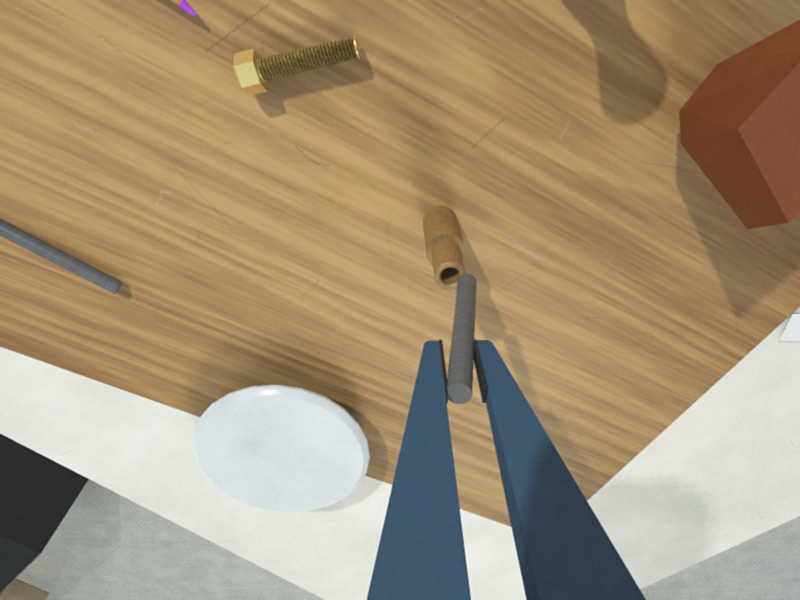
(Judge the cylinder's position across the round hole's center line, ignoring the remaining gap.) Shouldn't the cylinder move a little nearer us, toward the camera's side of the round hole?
Yes
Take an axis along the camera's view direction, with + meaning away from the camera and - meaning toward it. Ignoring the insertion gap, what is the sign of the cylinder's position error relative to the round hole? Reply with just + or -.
+
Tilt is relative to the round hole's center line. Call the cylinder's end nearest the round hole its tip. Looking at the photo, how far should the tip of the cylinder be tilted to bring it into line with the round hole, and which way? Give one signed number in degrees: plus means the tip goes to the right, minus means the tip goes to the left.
-8°
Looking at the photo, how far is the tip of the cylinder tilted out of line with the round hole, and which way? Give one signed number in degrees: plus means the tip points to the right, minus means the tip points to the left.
8°
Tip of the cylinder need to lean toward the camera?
Yes
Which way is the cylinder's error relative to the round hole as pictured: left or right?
Right
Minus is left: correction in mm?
-5 mm
